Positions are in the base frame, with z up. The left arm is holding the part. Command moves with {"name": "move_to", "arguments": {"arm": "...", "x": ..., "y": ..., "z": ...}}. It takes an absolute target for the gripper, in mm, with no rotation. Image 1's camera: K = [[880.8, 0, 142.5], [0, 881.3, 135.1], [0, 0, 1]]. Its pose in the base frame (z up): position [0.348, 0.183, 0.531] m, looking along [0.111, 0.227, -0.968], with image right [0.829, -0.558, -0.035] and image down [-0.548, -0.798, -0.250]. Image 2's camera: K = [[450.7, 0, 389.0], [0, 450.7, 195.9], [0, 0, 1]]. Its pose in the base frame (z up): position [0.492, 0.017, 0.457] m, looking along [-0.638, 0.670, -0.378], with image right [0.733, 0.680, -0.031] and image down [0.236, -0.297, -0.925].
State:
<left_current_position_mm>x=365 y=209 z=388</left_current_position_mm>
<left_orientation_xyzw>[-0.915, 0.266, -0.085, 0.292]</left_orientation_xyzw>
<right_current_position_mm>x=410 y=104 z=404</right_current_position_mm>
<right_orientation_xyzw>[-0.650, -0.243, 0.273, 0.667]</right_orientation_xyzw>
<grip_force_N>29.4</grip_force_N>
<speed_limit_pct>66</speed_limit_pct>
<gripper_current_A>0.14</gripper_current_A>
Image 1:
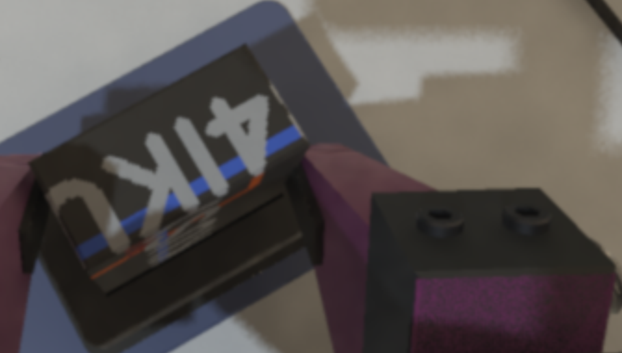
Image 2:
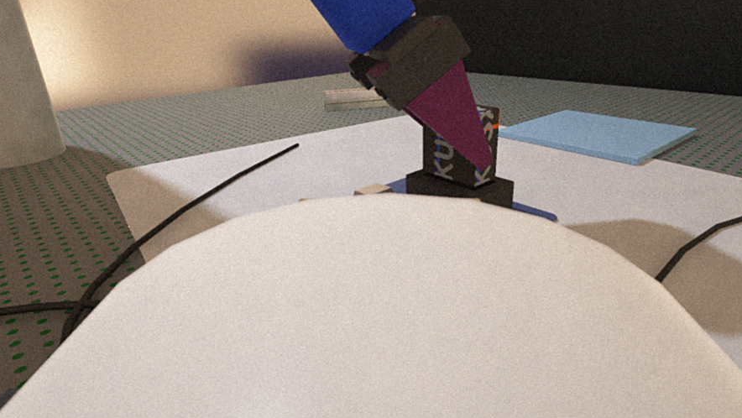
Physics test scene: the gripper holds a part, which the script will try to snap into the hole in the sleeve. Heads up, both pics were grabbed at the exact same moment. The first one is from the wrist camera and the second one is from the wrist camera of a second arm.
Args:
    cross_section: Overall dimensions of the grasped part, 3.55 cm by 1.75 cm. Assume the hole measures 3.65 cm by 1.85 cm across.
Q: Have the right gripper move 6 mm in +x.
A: {"name": "move_to", "arguments": {"arm": "right", "x": 416, "y": 104, "z": 404}}
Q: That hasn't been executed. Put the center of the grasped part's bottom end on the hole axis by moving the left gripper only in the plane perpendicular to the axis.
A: {"name": "move_to", "arguments": {"arm": "left", "x": 365, "y": 209, "z": 388}}
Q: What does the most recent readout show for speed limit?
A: 66%
